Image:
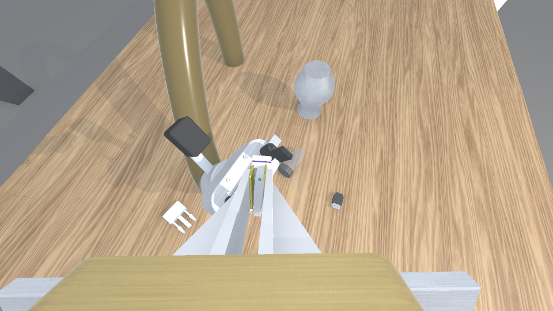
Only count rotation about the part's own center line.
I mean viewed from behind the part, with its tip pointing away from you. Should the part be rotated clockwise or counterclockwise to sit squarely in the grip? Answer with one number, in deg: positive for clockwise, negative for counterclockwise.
-3.8
